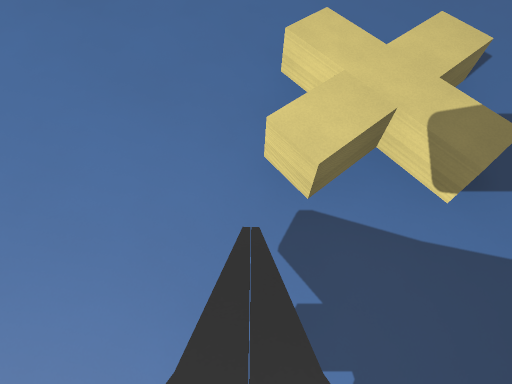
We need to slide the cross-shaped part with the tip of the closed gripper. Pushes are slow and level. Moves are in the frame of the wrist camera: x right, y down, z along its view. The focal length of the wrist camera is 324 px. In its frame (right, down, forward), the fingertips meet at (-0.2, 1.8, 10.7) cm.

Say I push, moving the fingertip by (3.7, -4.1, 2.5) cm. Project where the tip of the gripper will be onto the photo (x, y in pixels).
(343, 135)

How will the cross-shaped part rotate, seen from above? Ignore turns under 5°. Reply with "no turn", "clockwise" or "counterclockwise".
no turn

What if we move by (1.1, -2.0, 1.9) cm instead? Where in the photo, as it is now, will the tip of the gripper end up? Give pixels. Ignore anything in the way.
(279, 185)
